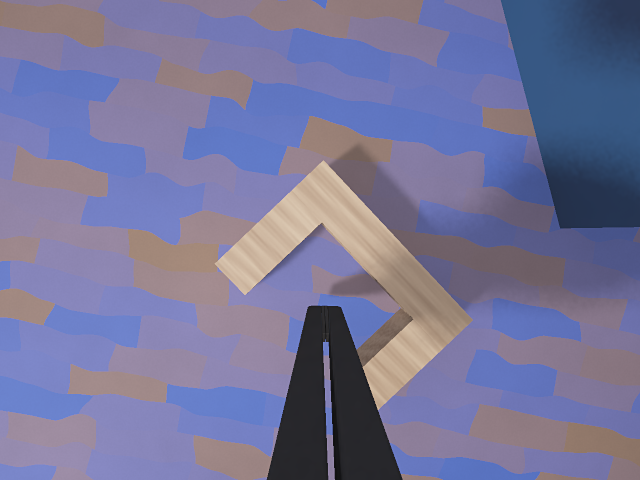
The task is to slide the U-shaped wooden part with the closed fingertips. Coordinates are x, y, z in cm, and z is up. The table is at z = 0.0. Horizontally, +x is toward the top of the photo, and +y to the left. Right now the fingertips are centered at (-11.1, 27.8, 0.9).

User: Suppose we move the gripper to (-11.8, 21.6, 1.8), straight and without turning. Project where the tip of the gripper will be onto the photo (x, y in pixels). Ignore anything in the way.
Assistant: (475, 331)

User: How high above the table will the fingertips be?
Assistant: 1.8 cm

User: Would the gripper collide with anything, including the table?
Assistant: Yes.
